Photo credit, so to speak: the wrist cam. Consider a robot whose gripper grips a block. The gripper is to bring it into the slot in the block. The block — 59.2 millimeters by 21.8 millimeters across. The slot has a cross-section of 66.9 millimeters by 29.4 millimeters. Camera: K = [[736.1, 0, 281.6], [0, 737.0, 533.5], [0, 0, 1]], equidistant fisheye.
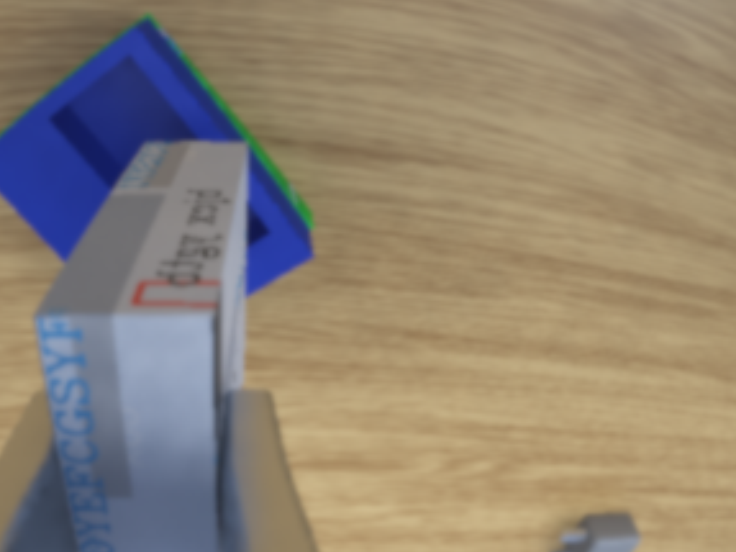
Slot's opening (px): [161, 174]
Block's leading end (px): [198, 264]
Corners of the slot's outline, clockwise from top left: [47, 119], [129, 54], [271, 232], [191, 283]
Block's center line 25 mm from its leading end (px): [185, 313]
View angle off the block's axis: 24 degrees
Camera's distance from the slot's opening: 21.7 cm
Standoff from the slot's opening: 48 mm
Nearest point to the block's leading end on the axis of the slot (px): [136, 237]
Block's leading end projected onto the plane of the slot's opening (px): [210, 196]
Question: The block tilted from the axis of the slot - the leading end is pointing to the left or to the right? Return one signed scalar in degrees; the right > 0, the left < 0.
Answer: +2
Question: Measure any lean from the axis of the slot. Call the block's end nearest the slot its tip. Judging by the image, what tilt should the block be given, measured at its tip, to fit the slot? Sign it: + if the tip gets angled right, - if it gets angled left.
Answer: -2°
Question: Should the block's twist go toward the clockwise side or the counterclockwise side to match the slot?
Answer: counterclockwise
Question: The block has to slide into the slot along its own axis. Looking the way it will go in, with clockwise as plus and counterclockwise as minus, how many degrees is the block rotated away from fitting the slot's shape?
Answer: +36°
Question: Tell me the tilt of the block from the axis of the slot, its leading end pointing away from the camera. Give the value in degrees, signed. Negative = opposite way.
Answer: +1
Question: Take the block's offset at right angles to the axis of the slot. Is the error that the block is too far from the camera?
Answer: Yes
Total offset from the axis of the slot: 16 mm
